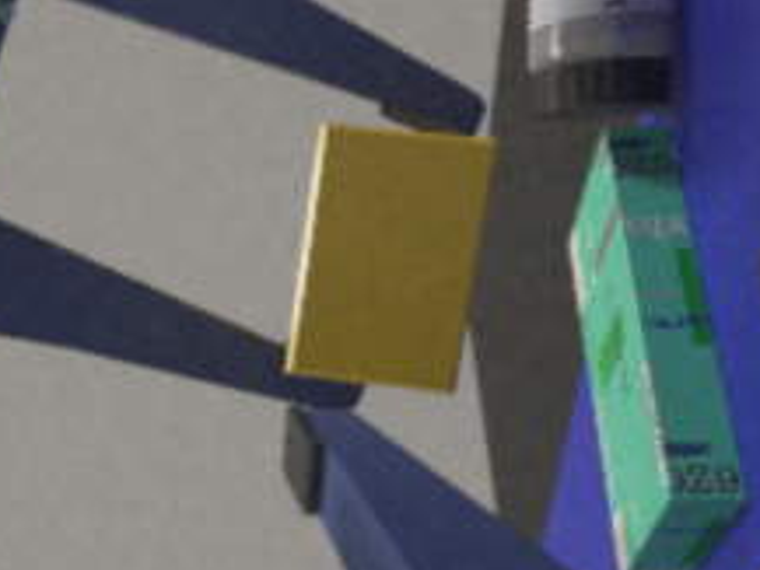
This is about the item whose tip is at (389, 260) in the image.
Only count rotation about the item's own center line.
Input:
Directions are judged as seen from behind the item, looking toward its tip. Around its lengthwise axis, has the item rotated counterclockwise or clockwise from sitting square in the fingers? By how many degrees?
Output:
Clockwise, 14°
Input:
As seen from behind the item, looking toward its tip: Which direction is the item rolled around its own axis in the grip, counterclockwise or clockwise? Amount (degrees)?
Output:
Clockwise, 14°
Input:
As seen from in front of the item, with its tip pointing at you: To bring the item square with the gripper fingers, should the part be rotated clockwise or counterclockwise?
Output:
Clockwise
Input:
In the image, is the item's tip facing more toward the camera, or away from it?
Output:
Toward
